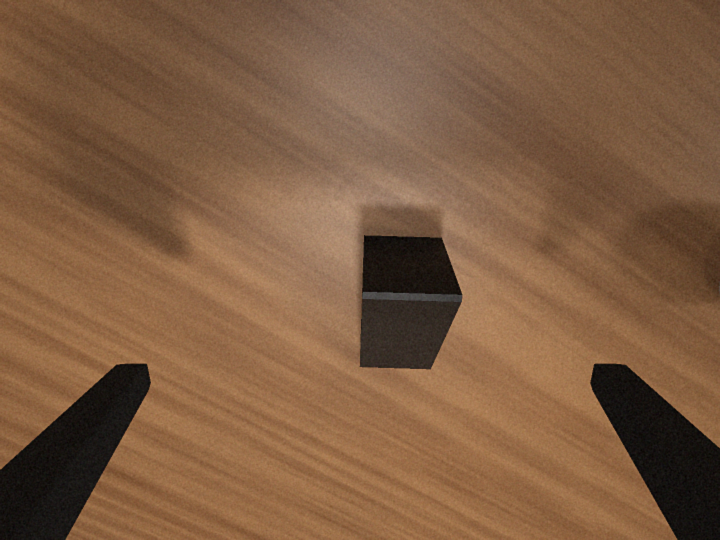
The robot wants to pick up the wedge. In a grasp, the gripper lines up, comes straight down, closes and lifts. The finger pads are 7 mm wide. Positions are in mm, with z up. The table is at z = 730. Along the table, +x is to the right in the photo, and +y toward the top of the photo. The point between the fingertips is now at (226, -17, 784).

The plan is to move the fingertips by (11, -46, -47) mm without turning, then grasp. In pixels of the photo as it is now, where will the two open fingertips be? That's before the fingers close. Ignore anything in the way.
(249, 405) and (549, 405)

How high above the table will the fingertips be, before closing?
7 mm

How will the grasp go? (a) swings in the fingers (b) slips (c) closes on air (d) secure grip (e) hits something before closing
c

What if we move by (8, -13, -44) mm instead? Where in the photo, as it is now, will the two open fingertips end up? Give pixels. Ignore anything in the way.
(229, 329) and (558, 329)

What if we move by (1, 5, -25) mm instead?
(183, 307) and (565, 306)

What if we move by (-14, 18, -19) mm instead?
(110, 274) and (519, 273)

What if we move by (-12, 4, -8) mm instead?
(112, 340) and (535, 340)

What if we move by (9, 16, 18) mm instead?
(148, 357) and (687, 357)
